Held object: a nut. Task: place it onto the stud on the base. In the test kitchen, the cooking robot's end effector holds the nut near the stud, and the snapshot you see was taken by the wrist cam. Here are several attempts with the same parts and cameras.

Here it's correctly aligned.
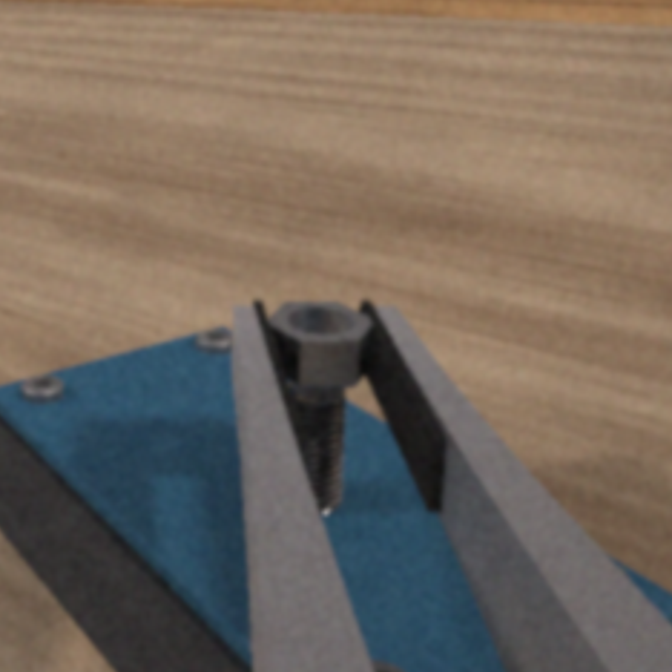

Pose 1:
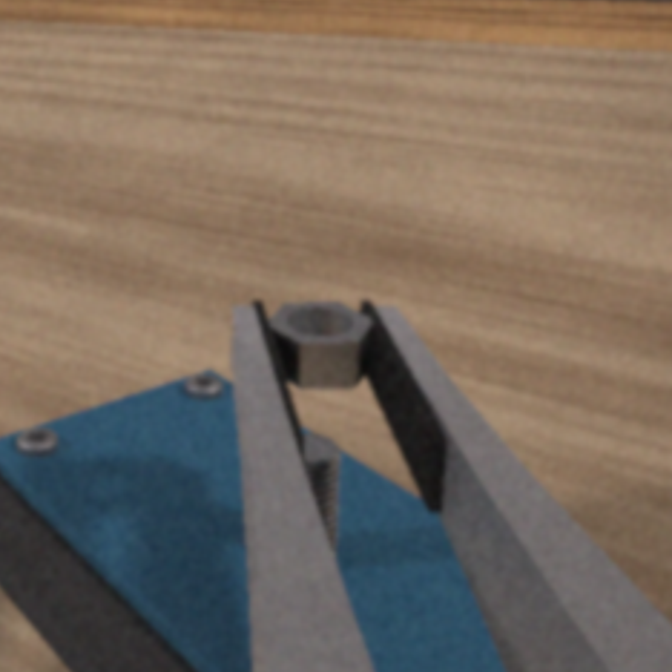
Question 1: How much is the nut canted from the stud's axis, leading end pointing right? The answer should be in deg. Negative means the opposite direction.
1
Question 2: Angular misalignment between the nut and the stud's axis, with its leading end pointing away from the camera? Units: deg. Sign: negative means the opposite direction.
1
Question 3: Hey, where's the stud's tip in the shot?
(312, 446)
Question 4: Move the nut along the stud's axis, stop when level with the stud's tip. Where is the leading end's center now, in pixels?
(315, 452)

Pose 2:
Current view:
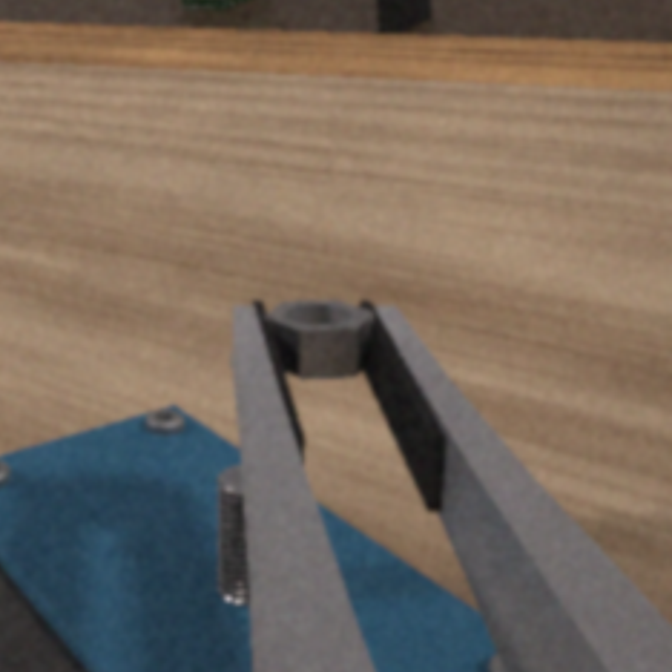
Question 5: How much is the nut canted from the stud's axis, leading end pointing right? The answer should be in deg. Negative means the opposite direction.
2
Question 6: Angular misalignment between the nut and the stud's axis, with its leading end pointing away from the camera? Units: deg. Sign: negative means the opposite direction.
-3
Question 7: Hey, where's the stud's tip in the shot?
(245, 478)
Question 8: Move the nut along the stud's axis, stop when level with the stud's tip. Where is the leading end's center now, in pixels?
(317, 475)

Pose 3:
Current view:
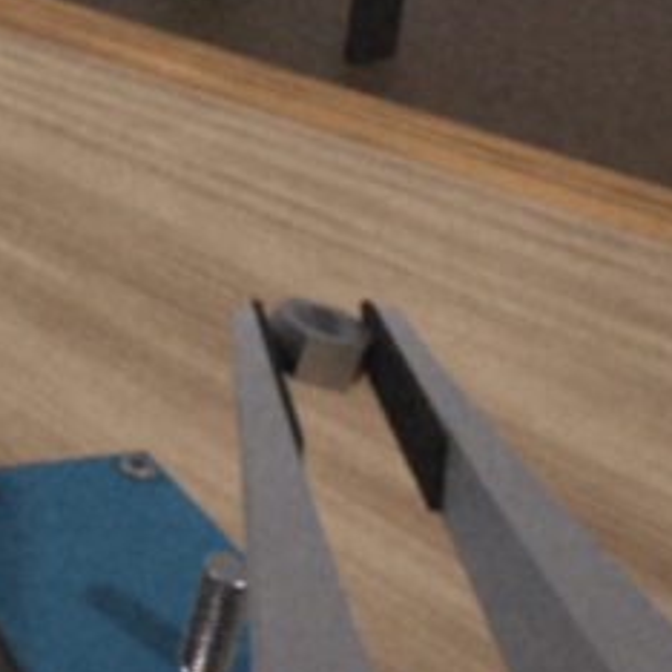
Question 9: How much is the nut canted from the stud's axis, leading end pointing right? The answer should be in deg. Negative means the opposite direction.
-1
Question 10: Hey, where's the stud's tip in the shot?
(231, 567)
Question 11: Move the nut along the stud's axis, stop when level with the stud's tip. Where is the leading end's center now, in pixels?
(246, 580)
